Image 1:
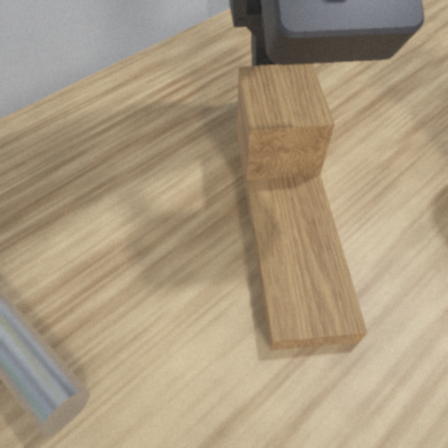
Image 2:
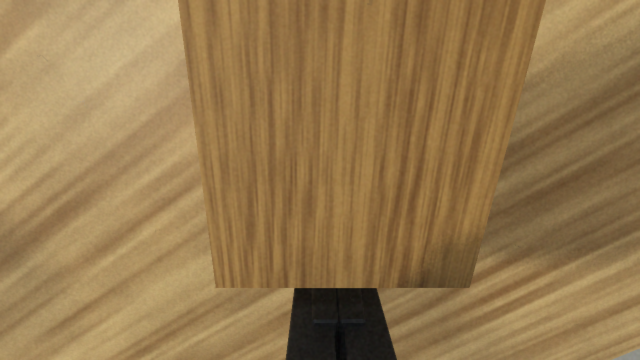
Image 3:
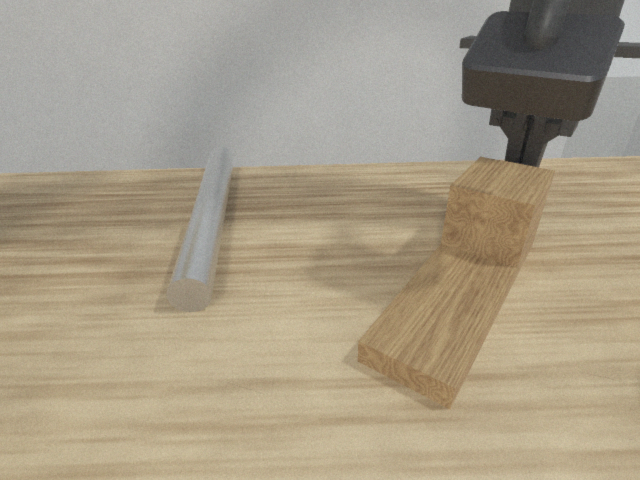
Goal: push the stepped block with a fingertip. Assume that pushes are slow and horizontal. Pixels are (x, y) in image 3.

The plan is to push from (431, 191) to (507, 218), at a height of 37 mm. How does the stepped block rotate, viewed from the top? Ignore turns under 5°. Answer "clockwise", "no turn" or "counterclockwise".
clockwise
